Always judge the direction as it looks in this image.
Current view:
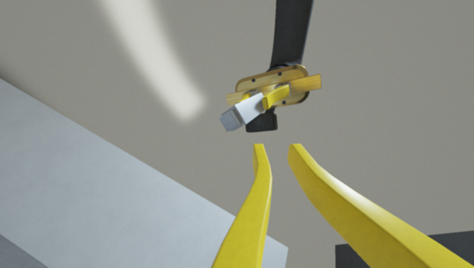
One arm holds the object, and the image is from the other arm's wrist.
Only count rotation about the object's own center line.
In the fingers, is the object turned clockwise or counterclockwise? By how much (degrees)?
Counterclockwise, 21.0 degrees
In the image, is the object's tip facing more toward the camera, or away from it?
Toward
